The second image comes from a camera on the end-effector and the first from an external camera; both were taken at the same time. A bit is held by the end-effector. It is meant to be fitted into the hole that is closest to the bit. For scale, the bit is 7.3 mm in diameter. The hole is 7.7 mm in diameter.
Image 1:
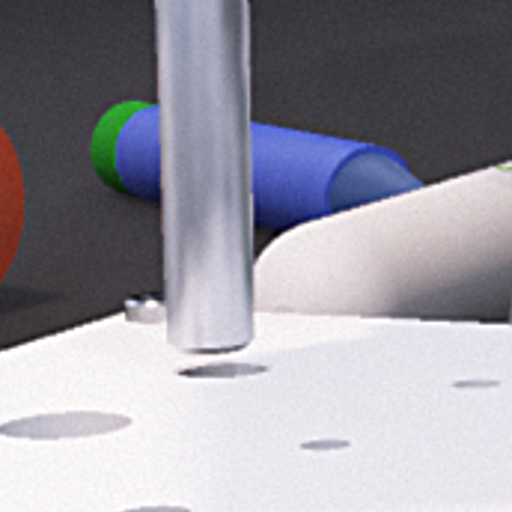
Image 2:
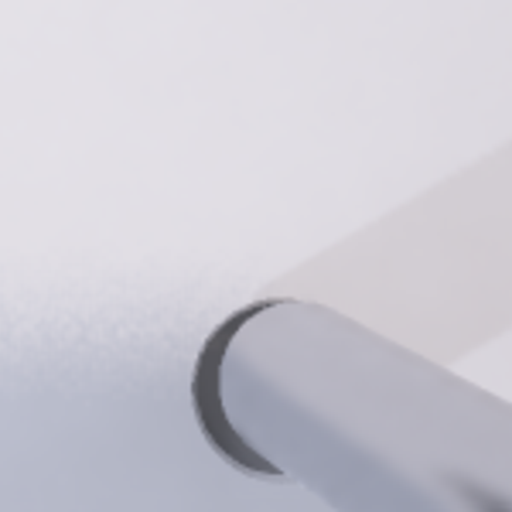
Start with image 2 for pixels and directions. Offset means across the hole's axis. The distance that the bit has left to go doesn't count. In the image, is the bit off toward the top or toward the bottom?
Top
